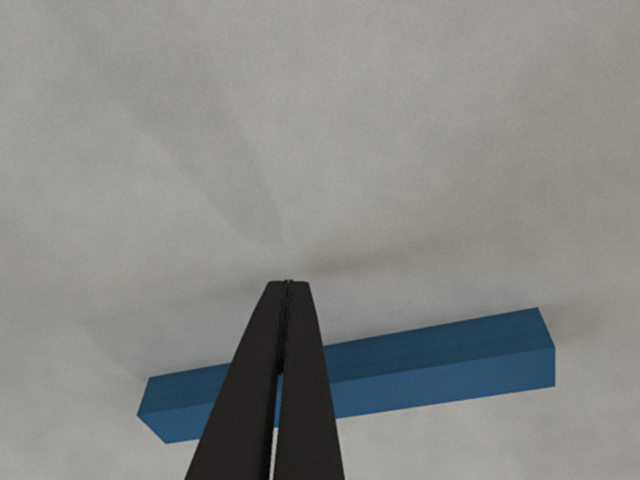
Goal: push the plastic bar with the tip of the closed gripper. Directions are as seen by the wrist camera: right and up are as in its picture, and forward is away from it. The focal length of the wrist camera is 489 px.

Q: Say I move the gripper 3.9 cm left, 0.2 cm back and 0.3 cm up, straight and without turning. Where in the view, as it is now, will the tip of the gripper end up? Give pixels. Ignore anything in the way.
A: (149, 277)

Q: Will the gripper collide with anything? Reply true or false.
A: false

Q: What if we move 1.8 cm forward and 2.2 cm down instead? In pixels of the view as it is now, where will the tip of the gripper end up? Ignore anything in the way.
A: (292, 349)

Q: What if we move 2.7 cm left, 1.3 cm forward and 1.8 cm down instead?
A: (203, 341)
